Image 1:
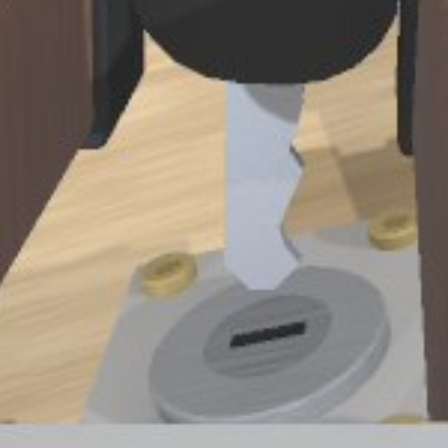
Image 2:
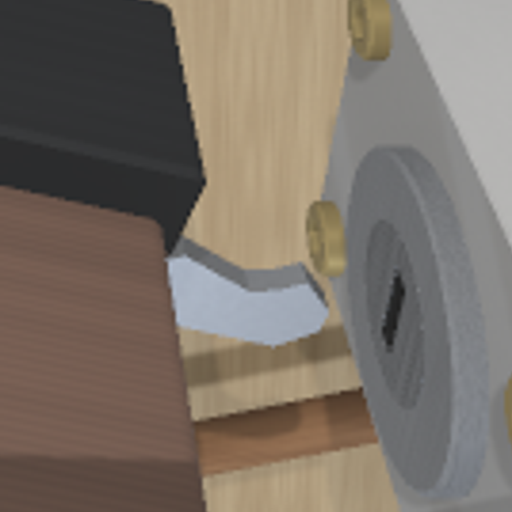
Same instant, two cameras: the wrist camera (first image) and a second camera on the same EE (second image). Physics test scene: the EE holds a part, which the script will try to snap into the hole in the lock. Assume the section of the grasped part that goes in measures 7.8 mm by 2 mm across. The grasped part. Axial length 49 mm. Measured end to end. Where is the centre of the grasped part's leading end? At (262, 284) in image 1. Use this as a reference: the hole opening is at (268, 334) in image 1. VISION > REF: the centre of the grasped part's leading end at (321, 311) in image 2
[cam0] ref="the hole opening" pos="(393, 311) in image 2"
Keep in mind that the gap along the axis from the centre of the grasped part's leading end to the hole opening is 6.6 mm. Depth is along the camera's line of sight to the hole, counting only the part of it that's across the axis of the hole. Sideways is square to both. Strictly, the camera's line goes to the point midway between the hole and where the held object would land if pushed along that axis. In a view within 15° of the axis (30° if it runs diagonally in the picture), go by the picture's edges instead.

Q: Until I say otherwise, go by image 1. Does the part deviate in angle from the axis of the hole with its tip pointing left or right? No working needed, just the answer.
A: Left
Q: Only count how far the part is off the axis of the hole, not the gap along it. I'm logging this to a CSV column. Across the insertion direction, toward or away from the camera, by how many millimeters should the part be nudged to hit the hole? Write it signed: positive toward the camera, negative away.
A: -1
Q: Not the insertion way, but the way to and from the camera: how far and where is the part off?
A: 1 mm too close to the camera
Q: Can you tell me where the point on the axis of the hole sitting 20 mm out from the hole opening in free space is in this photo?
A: (223, 170)
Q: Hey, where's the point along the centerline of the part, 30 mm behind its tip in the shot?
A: (268, 12)
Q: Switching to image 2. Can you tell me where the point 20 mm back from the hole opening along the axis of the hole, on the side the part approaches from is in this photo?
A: (159, 308)
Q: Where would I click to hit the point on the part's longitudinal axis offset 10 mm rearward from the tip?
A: (209, 286)
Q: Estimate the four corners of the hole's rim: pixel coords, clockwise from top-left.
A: (397, 264), (406, 290), (390, 357), (381, 331)
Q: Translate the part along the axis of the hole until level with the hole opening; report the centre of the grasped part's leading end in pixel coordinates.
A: (398, 312)
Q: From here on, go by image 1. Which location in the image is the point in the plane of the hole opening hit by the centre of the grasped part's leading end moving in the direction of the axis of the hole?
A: (276, 337)
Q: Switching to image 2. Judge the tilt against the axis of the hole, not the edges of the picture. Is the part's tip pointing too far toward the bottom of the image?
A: Yes
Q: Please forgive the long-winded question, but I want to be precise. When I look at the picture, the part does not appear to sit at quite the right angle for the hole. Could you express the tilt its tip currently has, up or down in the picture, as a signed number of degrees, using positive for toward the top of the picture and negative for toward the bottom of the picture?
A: -9.4°
